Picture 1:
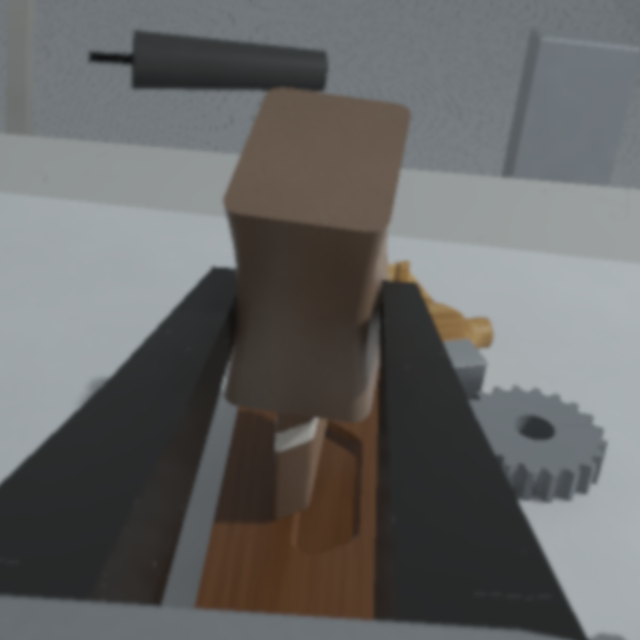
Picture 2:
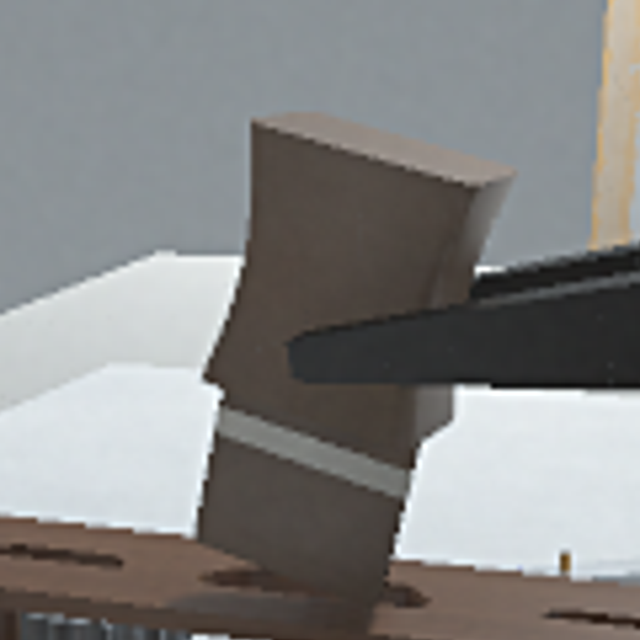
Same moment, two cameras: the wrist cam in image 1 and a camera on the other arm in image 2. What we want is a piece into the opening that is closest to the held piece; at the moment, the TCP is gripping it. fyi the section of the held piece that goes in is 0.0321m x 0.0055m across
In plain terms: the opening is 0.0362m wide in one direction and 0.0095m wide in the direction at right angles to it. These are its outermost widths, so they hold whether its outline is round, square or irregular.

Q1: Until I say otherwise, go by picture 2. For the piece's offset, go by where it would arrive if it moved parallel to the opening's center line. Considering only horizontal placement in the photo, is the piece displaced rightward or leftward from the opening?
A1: It's displaced leftward.
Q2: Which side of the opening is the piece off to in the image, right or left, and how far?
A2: Left, 4.2 mm
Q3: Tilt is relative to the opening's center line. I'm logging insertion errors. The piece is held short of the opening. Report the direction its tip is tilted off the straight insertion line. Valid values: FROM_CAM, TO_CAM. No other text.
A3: FROM_CAM
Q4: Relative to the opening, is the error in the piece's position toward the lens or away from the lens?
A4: Toward the lens
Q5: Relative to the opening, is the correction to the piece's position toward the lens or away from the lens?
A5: Away from the lens
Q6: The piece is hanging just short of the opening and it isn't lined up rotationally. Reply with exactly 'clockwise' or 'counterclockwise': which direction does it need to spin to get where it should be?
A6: counterclockwise
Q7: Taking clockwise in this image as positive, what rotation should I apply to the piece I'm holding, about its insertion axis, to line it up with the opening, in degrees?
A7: -5°
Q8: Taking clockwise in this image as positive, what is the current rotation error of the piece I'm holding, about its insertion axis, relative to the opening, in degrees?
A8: +5°
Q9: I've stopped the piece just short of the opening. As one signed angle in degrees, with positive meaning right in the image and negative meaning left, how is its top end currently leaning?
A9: 11°
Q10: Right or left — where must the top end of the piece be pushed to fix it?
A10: It must be pushed to the left.
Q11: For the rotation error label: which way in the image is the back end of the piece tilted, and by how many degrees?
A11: Right, 11°
